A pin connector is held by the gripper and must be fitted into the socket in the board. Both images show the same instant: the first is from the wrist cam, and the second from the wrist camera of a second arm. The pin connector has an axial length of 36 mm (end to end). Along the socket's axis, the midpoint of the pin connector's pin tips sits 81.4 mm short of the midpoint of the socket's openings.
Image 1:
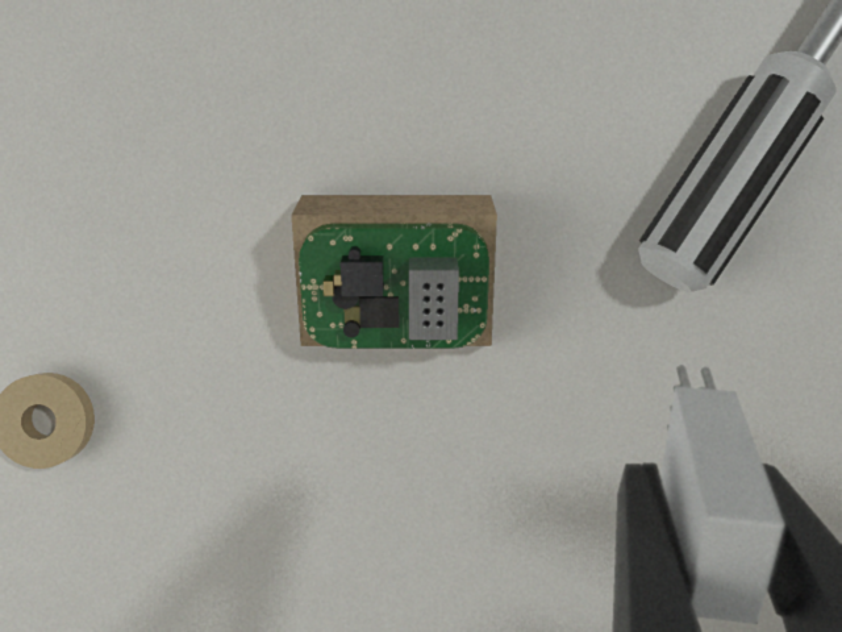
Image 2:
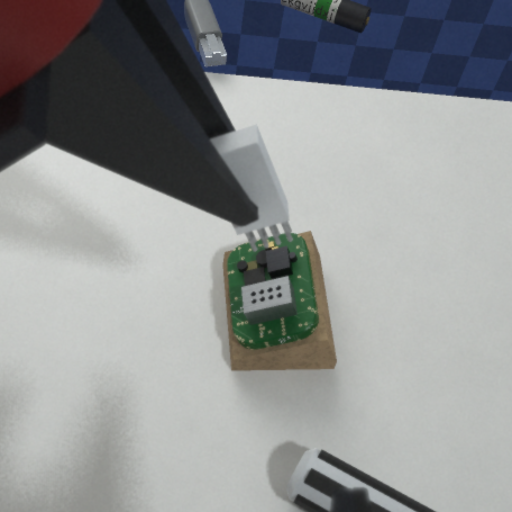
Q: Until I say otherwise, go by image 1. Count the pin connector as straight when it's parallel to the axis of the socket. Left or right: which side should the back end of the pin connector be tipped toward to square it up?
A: Right
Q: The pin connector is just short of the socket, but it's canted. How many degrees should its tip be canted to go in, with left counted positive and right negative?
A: +9.6°
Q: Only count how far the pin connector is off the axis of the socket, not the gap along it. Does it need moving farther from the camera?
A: Yes.
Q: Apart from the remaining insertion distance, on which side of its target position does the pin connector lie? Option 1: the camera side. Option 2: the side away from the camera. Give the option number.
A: 1
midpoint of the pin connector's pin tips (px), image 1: x=688, y=399
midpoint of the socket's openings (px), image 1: x=433, y=305
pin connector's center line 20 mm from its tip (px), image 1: x=709, y=481
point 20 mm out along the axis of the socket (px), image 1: x=434, y=339
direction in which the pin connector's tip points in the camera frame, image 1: [0.16, -0.44, 0.88]
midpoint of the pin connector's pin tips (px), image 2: x=272, y=240
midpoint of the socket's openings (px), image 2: x=266, y=294
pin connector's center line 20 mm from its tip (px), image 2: x=249, y=189
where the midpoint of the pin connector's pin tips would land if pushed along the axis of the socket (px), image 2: x=328, y=367
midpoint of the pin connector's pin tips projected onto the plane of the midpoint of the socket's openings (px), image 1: x=585, y=231
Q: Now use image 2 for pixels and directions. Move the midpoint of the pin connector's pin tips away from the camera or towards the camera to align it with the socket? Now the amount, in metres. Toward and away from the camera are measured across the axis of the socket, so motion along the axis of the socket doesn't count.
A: 0.0417 m away
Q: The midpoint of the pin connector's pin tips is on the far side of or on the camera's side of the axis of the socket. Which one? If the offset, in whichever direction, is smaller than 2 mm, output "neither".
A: camera's side
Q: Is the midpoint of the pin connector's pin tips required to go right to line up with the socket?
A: no
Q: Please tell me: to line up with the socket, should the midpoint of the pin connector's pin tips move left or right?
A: left
